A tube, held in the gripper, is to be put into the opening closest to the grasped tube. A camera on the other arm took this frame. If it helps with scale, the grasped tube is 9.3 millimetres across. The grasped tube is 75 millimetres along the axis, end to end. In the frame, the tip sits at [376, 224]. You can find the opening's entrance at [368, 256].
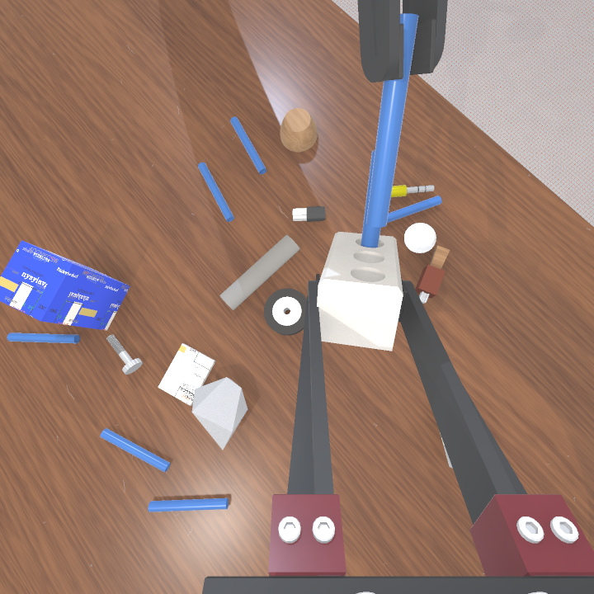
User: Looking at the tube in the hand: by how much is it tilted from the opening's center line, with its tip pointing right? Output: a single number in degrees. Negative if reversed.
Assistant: 0

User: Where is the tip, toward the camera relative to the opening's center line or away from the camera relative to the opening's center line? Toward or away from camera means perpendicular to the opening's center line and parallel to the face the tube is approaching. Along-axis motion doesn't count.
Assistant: toward

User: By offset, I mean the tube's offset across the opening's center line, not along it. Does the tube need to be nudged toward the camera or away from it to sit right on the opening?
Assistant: Away from it

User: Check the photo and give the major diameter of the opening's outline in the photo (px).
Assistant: 31

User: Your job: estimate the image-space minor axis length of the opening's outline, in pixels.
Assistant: 12

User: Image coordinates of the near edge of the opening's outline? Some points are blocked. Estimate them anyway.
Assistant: [367, 262]

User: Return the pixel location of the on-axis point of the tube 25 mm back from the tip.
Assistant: [384, 166]

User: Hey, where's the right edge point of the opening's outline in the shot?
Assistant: [384, 258]

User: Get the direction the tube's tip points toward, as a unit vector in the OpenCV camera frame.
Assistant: [-0.02, 0.87, 0.49]

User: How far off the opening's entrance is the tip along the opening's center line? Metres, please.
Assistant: 0.0172 m

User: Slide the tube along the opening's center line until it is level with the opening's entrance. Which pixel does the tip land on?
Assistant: [371, 258]

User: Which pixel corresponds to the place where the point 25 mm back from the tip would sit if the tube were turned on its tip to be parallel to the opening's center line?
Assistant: [384, 166]
